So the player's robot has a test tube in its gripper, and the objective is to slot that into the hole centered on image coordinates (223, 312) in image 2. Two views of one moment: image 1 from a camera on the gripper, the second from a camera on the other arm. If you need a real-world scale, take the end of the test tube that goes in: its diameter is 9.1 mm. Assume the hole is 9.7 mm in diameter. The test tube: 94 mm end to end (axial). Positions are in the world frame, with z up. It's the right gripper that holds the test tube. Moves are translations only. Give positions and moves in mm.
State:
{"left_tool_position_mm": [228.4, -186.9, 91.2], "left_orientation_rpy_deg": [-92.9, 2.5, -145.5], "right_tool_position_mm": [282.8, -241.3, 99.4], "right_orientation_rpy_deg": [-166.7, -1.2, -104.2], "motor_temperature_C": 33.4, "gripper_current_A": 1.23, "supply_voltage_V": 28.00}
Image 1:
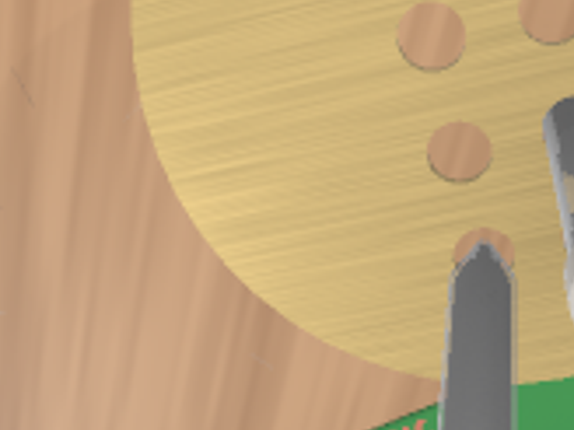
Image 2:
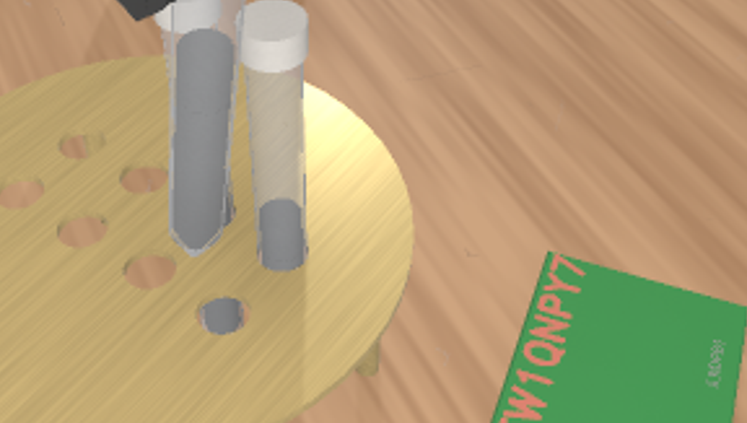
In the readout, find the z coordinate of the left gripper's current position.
91.2

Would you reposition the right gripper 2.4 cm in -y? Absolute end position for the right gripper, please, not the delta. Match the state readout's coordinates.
[282.8, -265.3, 99.4]
